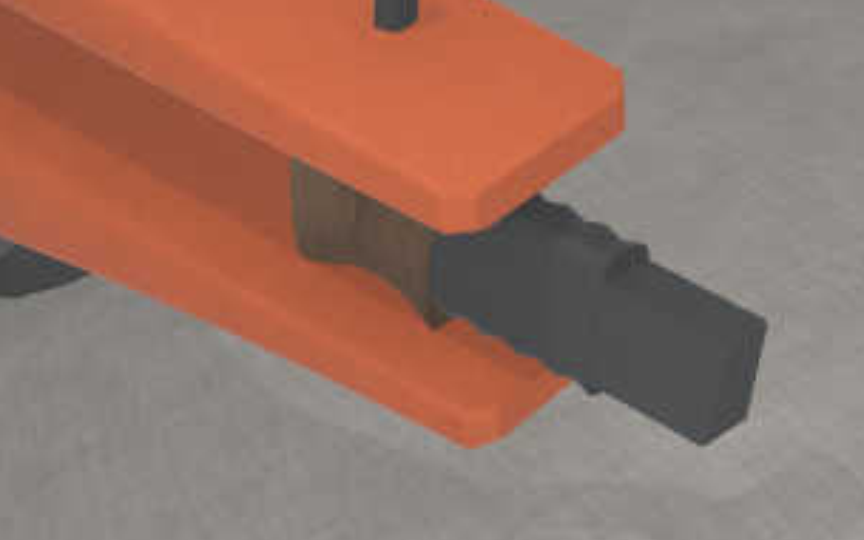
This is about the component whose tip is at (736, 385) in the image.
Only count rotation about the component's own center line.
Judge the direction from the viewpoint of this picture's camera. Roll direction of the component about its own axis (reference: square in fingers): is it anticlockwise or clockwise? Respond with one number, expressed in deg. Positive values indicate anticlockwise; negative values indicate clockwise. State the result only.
-13

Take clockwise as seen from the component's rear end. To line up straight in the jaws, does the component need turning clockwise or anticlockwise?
Clockwise

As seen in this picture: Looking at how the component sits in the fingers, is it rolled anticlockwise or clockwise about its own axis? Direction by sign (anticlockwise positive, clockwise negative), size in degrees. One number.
-13
